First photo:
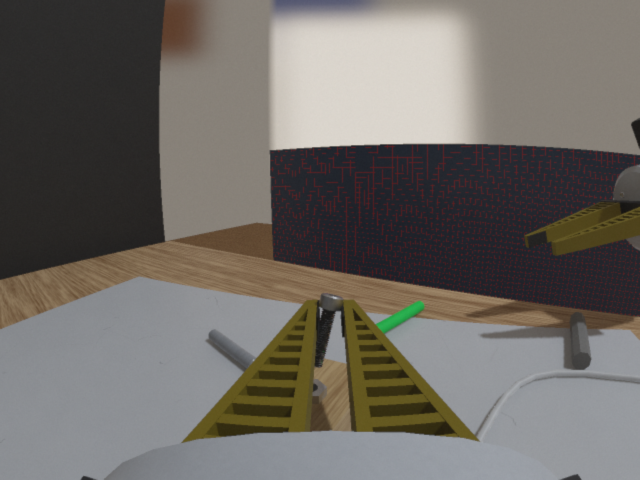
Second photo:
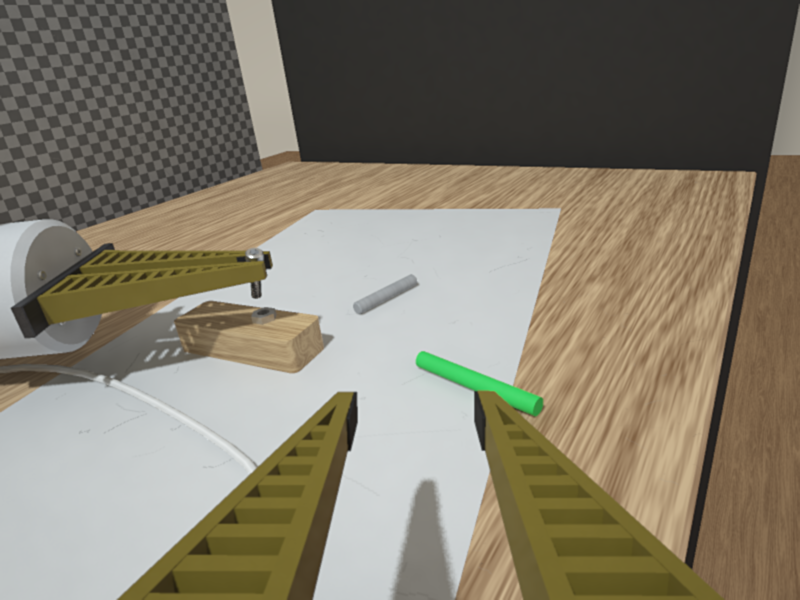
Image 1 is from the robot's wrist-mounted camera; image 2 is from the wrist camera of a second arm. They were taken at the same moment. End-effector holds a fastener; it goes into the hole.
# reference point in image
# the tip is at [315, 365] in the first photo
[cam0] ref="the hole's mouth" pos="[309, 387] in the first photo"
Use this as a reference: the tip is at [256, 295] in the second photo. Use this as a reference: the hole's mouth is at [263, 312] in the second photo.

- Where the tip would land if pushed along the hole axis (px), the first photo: [315, 388]
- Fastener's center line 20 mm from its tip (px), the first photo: [326, 319]
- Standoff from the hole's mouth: 11.9 mm
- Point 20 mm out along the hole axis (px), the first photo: [308, 347]
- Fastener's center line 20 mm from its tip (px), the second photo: [255, 267]
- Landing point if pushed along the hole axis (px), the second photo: [261, 314]
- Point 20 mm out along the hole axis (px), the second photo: [255, 280]

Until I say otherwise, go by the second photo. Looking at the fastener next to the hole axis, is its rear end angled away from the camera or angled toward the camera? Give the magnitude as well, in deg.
18° toward

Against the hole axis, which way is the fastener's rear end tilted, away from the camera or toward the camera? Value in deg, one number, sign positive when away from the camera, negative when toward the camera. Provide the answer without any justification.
-18

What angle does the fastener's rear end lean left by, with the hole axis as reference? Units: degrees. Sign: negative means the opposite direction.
-8

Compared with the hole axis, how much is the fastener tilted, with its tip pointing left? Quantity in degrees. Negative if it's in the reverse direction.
8

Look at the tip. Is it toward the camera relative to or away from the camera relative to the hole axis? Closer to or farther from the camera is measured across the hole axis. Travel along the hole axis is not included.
Toward

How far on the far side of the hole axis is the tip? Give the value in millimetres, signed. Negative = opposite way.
-2.3
